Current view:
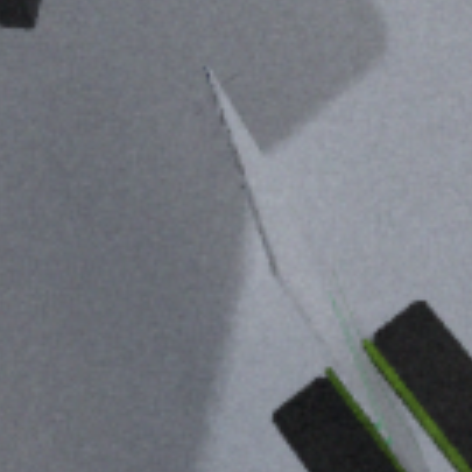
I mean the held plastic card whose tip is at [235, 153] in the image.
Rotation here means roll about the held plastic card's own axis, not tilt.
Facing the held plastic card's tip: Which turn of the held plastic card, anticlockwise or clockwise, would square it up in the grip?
Anticlockwise
